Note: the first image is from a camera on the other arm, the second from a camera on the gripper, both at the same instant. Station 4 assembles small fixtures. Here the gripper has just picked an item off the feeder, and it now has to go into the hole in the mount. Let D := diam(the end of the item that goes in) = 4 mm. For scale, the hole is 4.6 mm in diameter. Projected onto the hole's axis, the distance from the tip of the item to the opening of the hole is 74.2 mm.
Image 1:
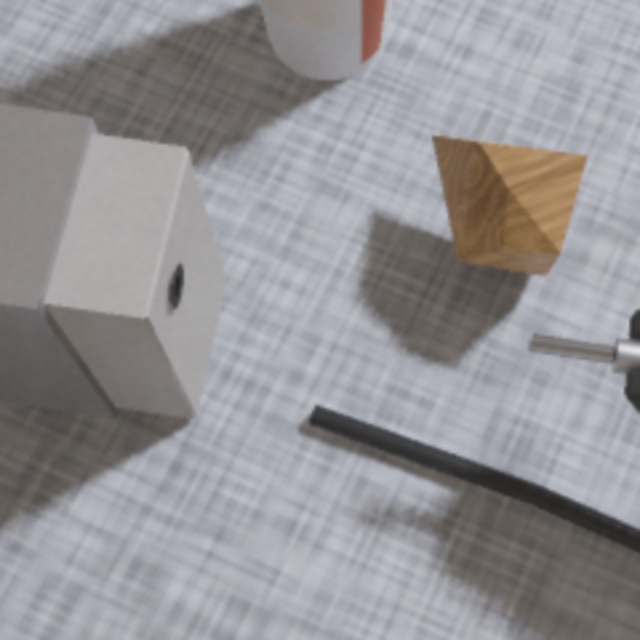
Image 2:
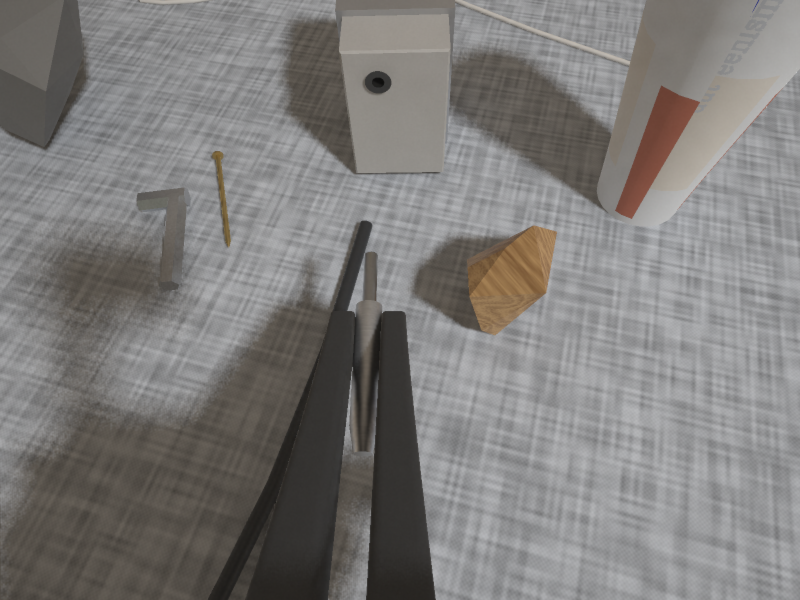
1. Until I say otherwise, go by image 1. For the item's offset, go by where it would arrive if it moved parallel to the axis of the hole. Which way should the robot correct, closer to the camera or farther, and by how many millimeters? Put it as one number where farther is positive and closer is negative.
-1.5 mm
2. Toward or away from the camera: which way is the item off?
Away from the camera
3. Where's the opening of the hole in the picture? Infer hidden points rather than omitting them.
[177, 286]
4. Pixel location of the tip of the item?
[529, 342]
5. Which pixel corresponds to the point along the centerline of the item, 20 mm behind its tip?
[624, 356]
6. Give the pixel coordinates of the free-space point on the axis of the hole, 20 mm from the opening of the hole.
[272, 300]
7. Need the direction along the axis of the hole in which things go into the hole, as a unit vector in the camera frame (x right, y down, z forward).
[-0.99, -0.15, 0.02]
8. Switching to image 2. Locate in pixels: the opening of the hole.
[378, 82]
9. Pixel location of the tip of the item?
[371, 253]
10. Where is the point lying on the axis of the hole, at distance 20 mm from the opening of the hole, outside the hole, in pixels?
[376, 121]
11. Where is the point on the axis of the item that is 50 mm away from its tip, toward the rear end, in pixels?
[364, 417]
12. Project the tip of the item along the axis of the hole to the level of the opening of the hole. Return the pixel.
[378, 86]
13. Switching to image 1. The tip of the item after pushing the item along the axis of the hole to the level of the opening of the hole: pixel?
[178, 290]
